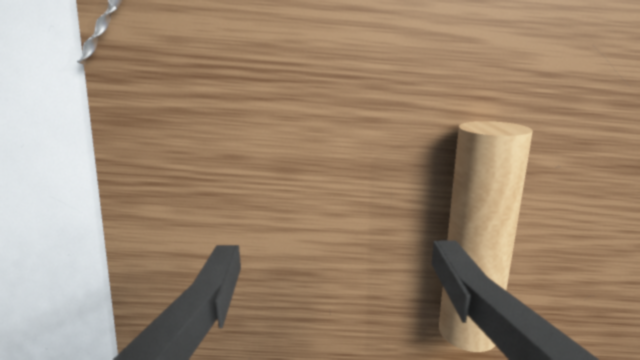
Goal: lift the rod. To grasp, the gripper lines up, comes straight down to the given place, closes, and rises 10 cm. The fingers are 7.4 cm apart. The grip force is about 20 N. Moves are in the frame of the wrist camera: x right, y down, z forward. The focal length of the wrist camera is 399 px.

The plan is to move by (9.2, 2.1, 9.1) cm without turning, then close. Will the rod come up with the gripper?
Yes

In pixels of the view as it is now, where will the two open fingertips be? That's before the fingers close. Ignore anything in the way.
(420, 261) and (540, 259)

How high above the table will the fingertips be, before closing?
2.3 cm

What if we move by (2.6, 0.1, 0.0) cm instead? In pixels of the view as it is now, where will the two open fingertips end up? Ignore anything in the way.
(308, 259) and (500, 255)
